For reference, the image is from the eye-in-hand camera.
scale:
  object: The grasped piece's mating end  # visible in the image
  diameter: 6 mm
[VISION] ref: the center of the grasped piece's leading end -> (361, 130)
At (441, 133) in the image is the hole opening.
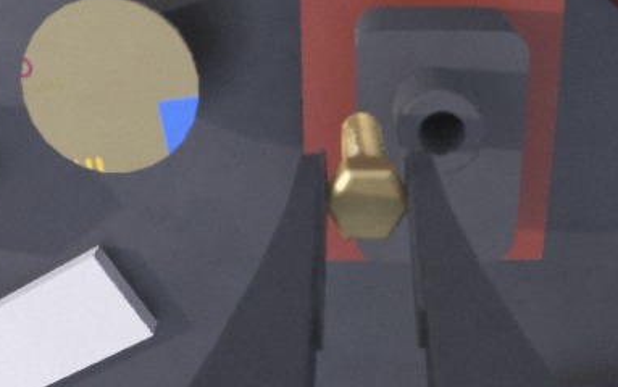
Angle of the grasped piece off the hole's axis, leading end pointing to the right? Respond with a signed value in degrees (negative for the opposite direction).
-1
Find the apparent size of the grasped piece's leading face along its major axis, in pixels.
37 px
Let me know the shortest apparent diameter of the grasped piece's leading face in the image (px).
35 px
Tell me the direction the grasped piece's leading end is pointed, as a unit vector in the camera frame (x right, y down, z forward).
[0.02, -0.38, 0.93]
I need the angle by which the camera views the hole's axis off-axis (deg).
22°
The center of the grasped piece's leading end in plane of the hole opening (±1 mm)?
Yes
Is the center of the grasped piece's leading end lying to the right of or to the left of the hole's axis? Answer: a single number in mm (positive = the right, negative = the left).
-12.3
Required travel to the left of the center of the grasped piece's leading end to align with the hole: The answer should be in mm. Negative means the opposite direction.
-12.3
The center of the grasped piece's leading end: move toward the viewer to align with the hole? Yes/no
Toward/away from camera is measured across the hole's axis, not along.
No
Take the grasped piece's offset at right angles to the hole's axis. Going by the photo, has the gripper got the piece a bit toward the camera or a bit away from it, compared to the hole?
A bit toward the camera, 2.5 mm.
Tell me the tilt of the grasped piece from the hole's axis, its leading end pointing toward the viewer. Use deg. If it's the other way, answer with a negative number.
-1
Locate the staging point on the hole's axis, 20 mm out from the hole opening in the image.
(455, 187)
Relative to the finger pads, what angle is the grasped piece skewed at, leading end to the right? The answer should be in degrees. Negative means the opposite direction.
-1
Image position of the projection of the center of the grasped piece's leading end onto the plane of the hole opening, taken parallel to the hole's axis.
(361, 129)
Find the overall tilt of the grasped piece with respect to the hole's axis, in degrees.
2°
